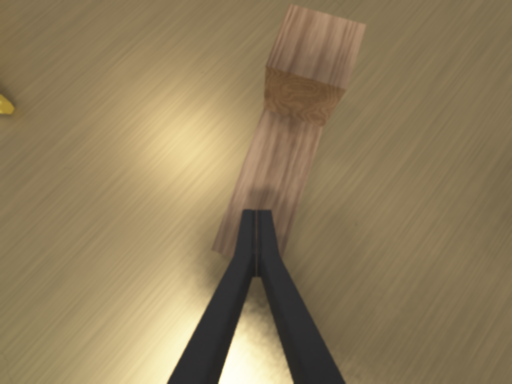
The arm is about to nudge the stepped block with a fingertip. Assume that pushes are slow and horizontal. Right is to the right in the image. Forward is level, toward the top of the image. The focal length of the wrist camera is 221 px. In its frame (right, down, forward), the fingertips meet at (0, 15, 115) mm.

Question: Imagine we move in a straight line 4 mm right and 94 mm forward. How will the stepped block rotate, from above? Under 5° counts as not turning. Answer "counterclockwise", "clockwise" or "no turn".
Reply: clockwise

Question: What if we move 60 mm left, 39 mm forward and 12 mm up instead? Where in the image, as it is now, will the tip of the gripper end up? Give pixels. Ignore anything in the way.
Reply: (135, 141)

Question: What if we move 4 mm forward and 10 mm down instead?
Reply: (256, 214)

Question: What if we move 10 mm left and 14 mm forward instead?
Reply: (237, 195)

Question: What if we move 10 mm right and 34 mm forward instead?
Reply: (274, 159)

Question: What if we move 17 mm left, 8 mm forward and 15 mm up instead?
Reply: (220, 201)
